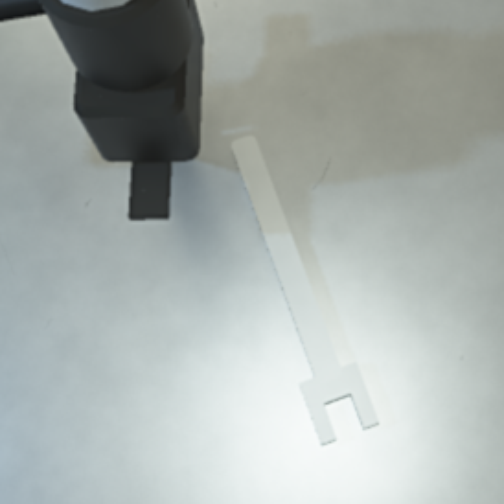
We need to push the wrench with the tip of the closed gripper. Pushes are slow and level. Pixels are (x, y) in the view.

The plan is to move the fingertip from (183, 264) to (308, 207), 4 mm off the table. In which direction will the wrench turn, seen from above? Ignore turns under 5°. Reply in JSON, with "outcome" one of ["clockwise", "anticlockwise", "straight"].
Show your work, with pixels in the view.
In the view, it goes mostly right.
The center of mass is at (298, 293).
The push's line passes above the center of mass.
Pushing right, above the center of mass, turns it clockwise.
Answer: {"outcome": "clockwise"}
